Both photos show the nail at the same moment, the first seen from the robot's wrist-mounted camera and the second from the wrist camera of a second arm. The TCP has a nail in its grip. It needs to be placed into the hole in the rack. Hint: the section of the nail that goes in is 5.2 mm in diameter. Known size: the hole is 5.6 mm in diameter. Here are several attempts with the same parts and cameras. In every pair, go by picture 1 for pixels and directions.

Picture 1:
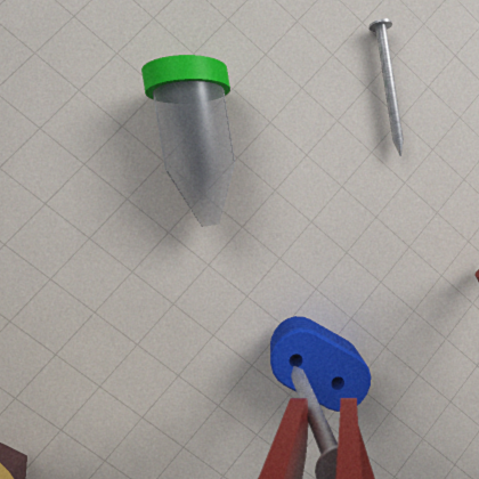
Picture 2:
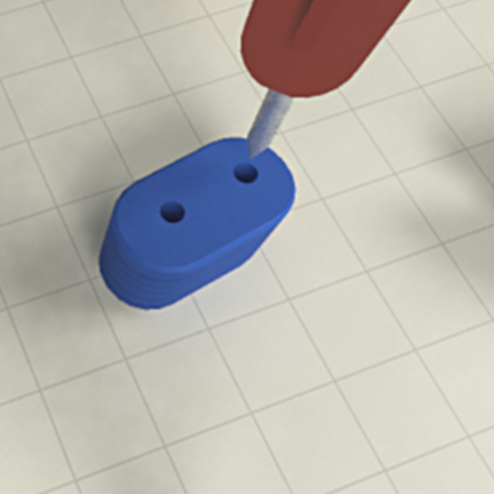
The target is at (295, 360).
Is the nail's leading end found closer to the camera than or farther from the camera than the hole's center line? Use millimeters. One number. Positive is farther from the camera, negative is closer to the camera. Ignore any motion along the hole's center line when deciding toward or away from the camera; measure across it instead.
0.7

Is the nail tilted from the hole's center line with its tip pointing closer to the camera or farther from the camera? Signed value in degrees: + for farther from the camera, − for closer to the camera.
-5

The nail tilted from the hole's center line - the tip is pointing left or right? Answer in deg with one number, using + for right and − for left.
-5

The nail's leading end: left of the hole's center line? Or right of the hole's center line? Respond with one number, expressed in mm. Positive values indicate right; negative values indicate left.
-1.1
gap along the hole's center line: 4.5 mm

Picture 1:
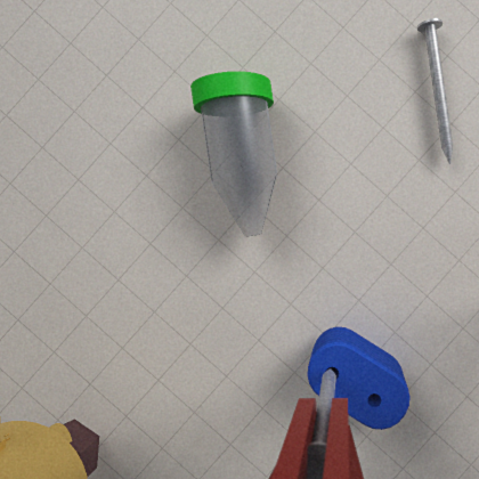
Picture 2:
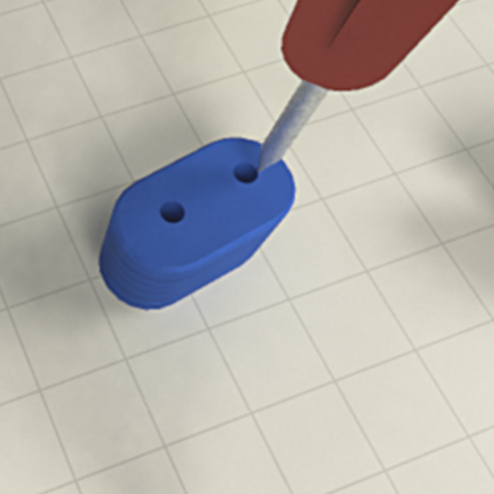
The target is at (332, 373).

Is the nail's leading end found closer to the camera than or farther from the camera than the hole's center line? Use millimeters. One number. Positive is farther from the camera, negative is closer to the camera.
-2.2

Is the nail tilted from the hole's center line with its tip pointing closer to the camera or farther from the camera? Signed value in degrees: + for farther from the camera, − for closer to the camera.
0

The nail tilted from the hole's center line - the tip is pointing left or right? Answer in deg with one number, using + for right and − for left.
0

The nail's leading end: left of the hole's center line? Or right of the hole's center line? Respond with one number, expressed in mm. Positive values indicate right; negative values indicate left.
-1.0
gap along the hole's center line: 1.6 mm

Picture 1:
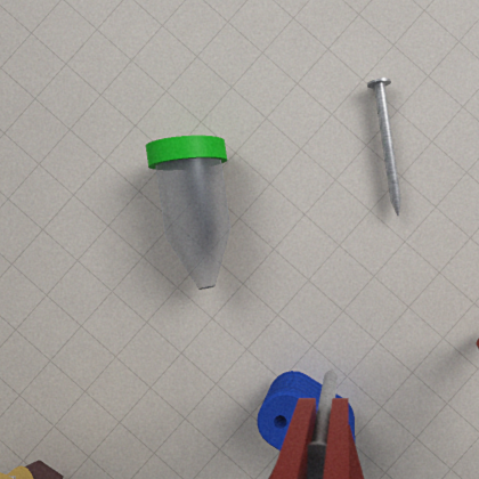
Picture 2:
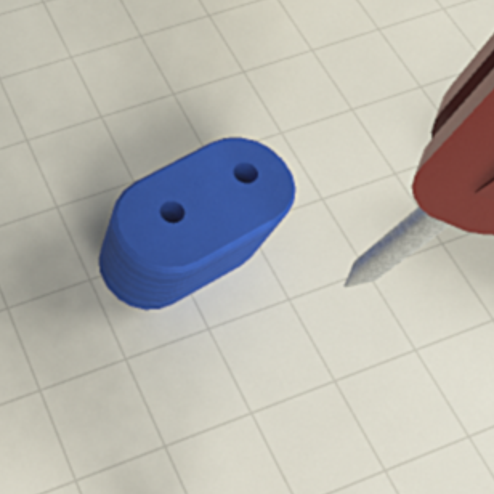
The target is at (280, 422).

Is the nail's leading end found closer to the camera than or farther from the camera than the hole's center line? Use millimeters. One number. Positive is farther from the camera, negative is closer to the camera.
-30.3

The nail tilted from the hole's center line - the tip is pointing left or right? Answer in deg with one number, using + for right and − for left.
1

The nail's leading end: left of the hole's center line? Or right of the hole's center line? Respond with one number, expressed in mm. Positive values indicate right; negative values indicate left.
15.6
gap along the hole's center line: 9.5 mm

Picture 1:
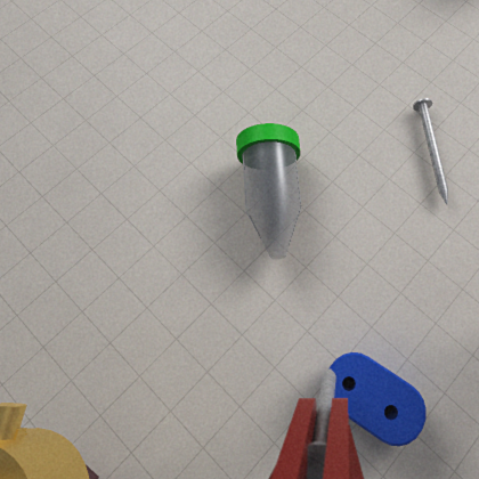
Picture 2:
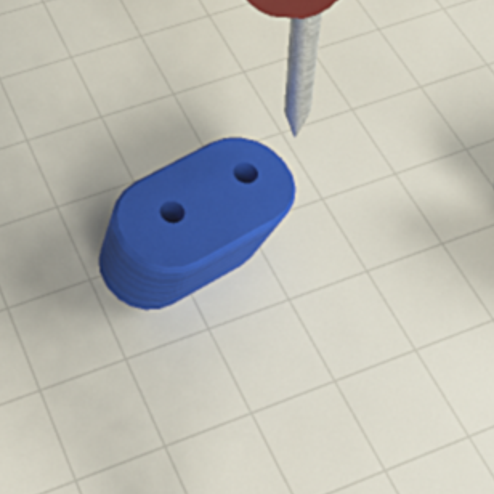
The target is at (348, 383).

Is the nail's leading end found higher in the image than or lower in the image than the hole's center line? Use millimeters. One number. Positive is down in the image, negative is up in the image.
-5.5

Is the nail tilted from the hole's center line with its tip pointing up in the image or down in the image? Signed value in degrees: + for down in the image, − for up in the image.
-20

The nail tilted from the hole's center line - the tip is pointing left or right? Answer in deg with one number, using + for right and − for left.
0

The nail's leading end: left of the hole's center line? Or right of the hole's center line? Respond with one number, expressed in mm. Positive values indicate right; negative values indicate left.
-7.5
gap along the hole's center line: 8.3 mm

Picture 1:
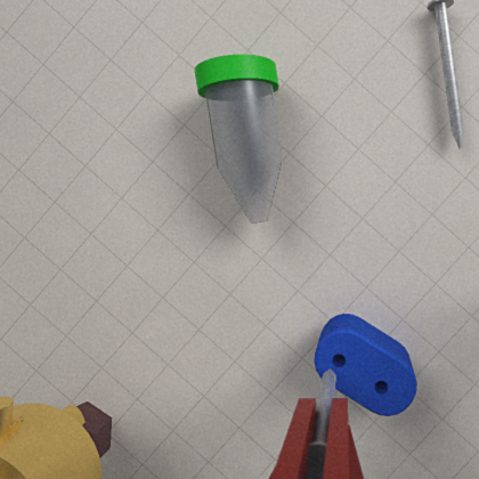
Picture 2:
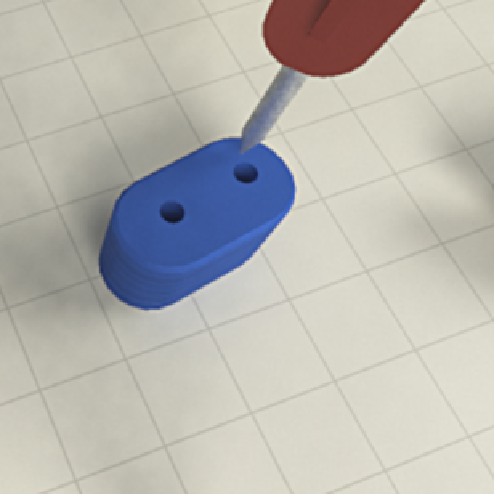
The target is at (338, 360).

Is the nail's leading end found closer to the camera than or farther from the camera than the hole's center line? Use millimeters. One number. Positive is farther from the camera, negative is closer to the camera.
3.6

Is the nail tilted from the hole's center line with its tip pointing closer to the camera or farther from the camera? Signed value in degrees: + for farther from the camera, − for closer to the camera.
2

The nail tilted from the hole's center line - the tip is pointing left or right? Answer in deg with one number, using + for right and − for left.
-1

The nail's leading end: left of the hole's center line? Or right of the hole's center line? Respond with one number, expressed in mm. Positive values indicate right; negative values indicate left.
-2.9
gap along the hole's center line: 1.5 mm
